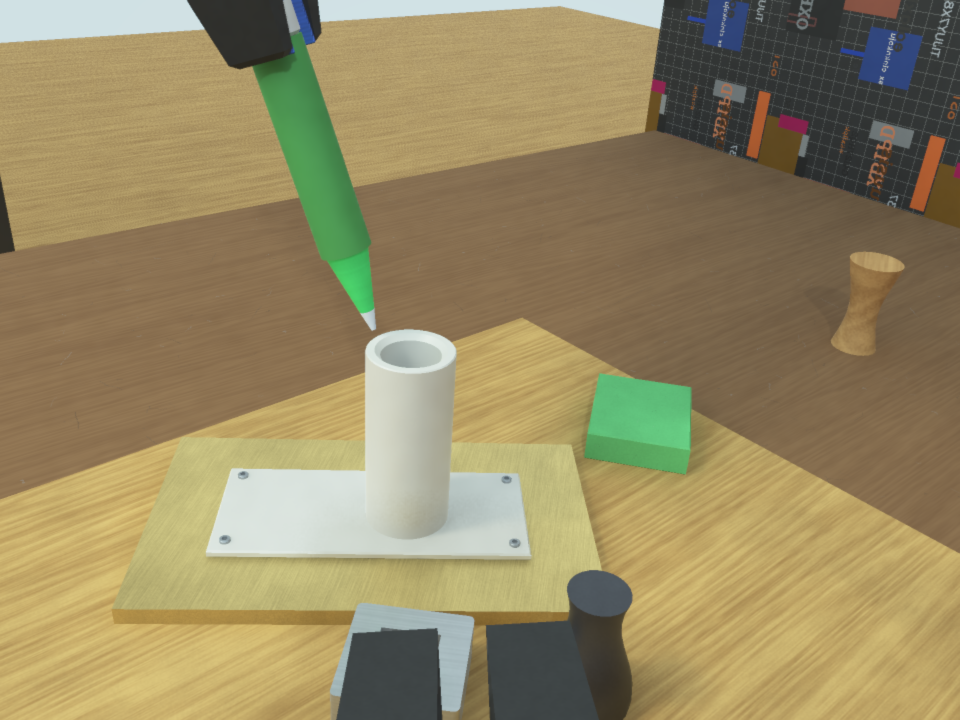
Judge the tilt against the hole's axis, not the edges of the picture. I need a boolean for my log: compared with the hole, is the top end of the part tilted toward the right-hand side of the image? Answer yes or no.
no
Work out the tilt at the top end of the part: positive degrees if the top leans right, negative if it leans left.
-18°
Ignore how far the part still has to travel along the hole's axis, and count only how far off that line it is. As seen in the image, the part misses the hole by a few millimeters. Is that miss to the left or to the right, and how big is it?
To the left, 12.7 mm
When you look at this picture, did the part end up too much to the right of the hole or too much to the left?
left
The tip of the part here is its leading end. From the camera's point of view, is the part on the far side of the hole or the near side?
The far side
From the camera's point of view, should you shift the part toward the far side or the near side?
The near side
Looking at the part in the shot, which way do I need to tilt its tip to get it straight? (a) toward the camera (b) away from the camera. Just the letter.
b
